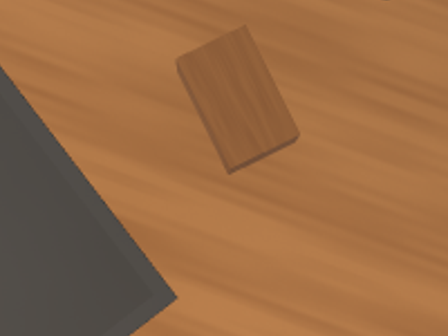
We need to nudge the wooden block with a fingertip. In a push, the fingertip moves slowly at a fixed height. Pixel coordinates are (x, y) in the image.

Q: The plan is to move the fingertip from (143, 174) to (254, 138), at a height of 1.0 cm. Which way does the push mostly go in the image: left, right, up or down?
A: right

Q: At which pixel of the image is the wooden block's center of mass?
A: (236, 101)

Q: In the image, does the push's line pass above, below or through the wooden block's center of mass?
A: Below it

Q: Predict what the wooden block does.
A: It slides, and turns counterclockwise by about 45° (seen from above).
